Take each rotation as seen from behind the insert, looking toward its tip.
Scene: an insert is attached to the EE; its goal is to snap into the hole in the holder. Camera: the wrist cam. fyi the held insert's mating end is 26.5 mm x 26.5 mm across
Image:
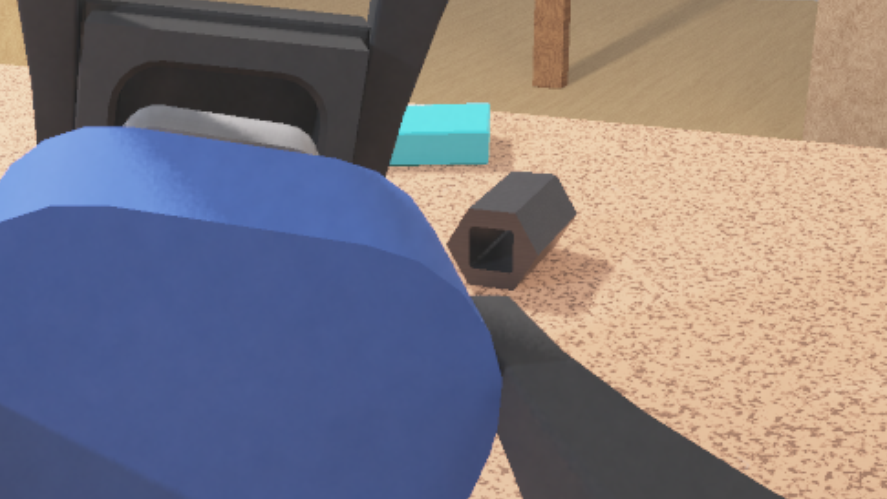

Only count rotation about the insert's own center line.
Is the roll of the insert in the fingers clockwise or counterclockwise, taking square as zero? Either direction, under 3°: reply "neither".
Clockwise
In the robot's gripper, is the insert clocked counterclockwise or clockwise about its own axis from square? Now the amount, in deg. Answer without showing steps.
8.3° clockwise
